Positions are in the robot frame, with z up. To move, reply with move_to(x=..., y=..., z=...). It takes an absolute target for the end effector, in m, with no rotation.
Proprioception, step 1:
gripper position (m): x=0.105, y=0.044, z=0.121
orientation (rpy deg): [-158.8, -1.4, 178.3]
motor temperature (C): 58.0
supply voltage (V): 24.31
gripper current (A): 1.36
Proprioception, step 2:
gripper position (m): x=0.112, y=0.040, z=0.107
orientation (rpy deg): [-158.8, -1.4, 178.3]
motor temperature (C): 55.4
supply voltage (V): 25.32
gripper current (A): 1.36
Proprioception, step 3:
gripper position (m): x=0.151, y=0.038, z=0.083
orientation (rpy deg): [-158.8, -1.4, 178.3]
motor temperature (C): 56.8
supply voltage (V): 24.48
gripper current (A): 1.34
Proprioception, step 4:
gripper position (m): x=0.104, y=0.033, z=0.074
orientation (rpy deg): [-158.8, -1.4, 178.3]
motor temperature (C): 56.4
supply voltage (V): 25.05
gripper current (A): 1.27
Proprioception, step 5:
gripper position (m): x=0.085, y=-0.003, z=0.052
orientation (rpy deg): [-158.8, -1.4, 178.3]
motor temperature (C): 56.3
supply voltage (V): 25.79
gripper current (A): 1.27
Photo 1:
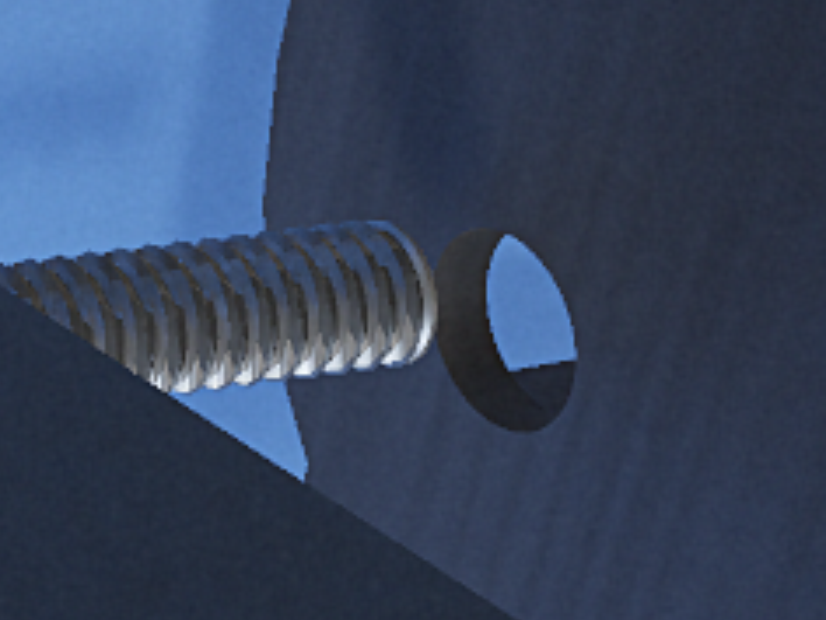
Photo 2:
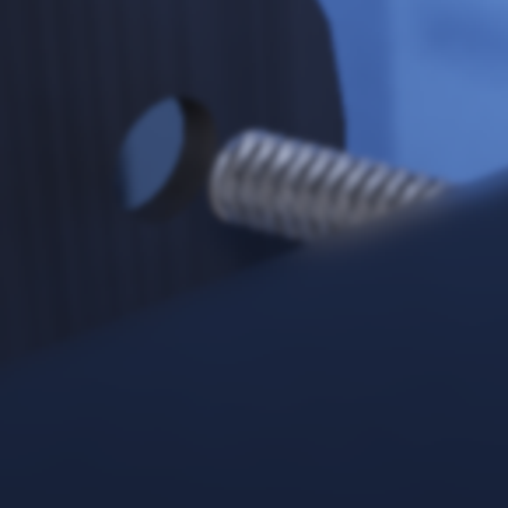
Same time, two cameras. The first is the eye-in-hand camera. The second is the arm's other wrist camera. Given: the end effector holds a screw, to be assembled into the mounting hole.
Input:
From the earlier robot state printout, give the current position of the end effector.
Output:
x=0.085, y=-0.003, z=0.052
